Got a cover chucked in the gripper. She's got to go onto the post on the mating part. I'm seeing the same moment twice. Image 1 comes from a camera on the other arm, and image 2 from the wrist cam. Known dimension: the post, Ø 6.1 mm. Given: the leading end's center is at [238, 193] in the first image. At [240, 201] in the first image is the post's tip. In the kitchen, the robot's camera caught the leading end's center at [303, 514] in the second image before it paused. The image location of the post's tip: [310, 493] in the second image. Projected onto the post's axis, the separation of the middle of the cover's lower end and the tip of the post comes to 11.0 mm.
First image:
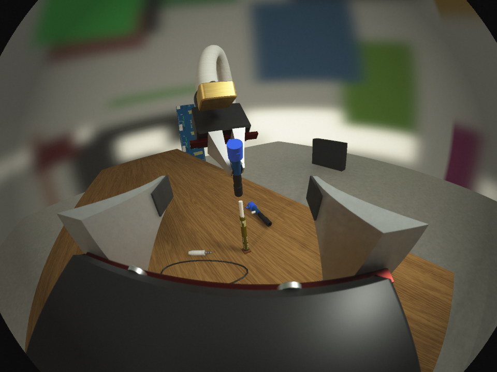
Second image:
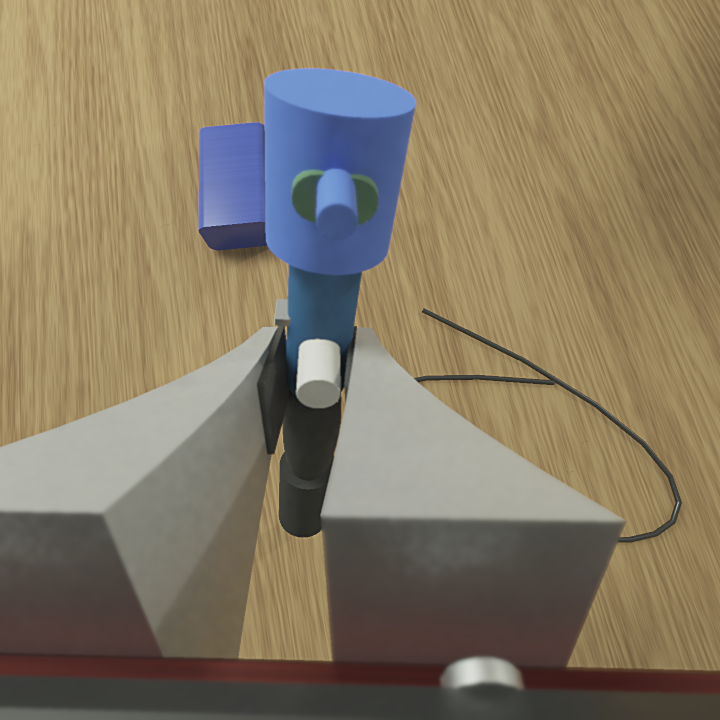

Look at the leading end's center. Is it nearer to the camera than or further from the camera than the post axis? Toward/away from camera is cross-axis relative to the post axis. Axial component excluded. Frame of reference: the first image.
Further
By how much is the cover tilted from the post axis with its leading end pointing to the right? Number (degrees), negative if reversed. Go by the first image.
-1
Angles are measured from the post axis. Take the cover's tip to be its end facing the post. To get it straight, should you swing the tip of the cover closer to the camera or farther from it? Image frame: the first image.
closer
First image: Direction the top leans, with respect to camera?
Toward the camera.
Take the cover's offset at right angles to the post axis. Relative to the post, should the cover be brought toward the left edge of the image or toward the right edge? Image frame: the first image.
It should be brought toward the right edge.
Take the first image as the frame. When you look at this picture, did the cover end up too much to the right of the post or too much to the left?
left
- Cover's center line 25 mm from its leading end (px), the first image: [237, 183]
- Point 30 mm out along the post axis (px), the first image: [238, 182]
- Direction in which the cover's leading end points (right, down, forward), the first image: [-0.02, 0.59, 0.81]
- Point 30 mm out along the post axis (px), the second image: [292, 492]
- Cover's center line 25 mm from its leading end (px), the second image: [308, 456]
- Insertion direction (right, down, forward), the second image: [0.02, 0.29, 0.96]
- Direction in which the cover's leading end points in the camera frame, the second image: [-0.13, 0.73, 0.68]
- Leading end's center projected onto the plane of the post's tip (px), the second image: [309, 513]
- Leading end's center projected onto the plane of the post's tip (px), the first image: [239, 200]
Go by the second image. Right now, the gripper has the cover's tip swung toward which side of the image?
Left
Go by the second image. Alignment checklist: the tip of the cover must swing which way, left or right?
right
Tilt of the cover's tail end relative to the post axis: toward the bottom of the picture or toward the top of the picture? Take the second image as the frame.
Up
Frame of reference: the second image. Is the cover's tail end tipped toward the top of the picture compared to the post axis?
Yes
